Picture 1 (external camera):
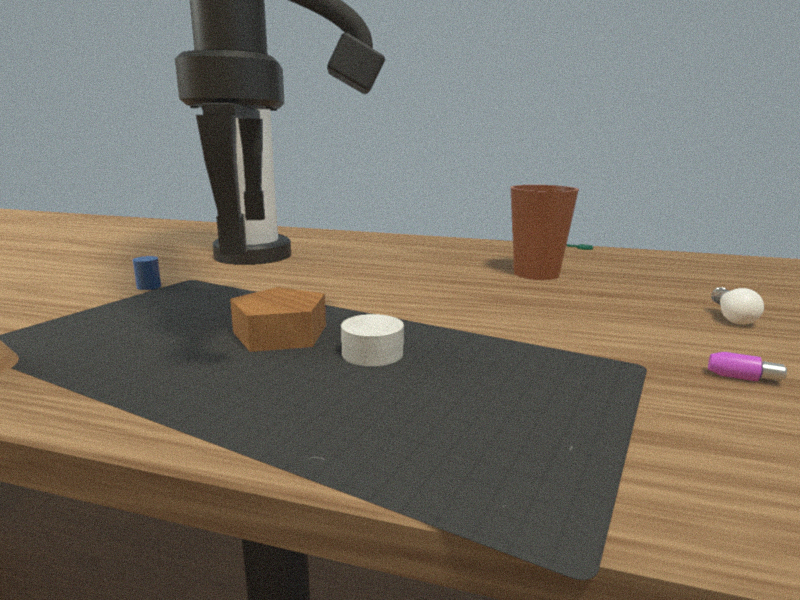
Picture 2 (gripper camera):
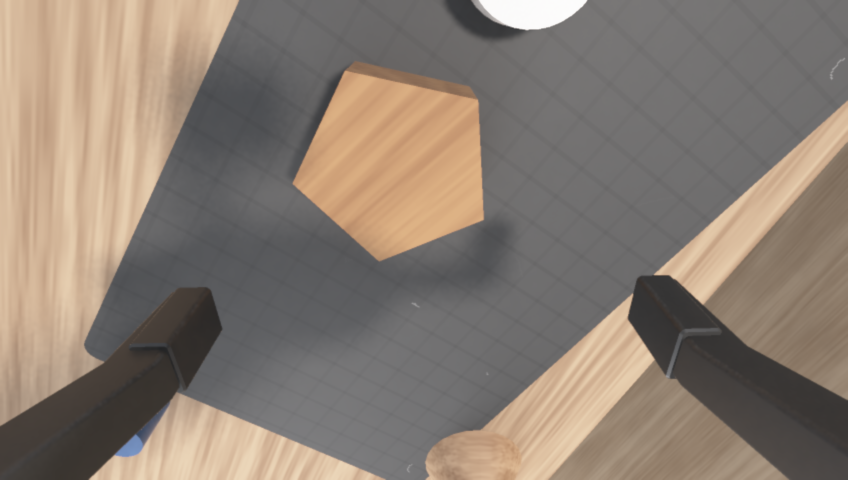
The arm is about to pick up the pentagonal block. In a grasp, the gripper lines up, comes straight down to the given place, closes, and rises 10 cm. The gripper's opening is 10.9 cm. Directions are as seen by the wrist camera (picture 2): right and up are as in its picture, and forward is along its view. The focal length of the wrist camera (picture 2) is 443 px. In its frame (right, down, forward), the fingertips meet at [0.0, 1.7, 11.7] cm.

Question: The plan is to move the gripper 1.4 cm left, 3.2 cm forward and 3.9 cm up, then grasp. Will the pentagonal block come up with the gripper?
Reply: No

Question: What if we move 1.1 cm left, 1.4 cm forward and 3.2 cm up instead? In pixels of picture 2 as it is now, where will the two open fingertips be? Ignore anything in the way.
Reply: [200, 193] and [571, 184]

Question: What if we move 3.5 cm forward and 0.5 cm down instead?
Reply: [265, 308] and [583, 300]

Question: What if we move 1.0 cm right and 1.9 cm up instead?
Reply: [254, 237] and [667, 226]

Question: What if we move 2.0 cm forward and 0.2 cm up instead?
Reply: [247, 293] and [601, 284]

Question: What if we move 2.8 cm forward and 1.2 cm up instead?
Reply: [258, 257] and [591, 248]

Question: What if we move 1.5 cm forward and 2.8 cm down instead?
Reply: [238, 394] and [606, 384]
